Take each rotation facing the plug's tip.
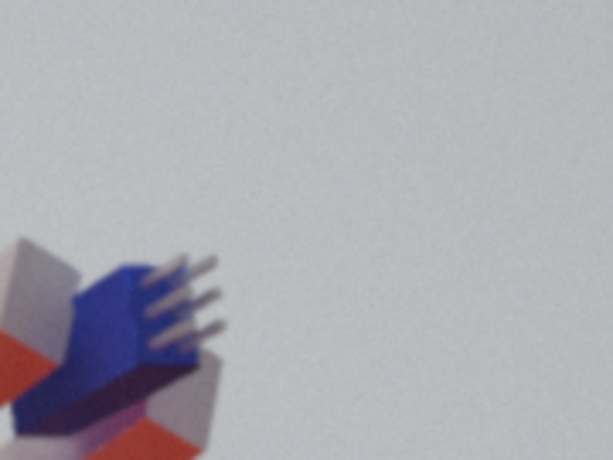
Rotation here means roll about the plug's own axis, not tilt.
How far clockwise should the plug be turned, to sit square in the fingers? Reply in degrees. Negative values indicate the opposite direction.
27

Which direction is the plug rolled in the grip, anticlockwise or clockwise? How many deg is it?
Anticlockwise, 27°
